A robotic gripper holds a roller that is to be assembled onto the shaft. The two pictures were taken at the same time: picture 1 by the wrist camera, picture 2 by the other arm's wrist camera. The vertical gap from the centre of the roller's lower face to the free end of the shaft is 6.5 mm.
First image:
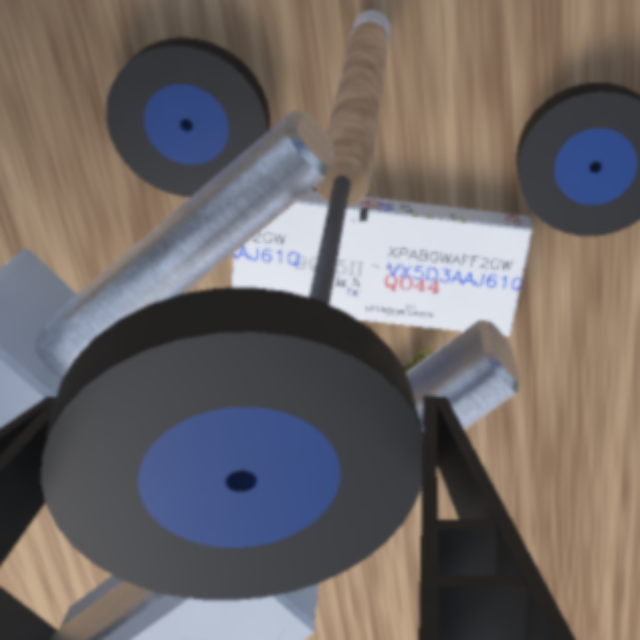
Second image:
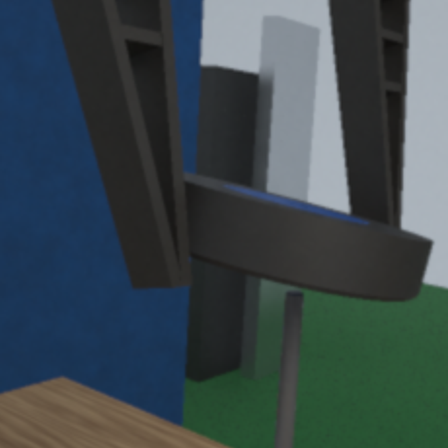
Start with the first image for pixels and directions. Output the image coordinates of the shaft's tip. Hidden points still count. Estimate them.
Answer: (305, 371)

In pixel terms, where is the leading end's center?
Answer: (240, 427)

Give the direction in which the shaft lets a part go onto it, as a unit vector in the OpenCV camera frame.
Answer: [0.00, -0.53, 0.85]

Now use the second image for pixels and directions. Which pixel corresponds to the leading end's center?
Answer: (282, 261)

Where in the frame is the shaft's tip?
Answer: (294, 291)

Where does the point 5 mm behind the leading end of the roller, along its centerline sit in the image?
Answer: (290, 230)

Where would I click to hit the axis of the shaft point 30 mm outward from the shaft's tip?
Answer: (308, 108)

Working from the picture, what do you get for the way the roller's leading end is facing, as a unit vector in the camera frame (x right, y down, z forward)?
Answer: [-0.26, 0.96, 0.05]

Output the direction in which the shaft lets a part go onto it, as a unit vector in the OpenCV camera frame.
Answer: [-0.09, 0.99, 0.14]

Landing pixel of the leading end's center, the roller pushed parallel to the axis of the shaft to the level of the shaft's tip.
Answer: (279, 303)

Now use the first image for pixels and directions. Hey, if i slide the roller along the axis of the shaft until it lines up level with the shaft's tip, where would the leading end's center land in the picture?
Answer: (248, 396)

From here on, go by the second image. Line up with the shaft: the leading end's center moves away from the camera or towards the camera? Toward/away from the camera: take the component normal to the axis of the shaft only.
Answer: away

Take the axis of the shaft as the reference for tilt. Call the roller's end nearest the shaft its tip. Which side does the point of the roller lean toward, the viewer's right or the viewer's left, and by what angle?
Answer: The viewer's left, 10°

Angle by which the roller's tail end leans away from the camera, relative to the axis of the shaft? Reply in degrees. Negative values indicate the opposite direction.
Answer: 4

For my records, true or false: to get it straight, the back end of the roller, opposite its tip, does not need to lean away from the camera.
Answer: True

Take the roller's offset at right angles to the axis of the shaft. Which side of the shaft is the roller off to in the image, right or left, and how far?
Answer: Left, 2 mm

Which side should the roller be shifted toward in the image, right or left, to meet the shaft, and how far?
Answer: Right, 2 mm

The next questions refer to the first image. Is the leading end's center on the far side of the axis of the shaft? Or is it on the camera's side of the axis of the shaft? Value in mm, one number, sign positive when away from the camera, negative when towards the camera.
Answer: 6
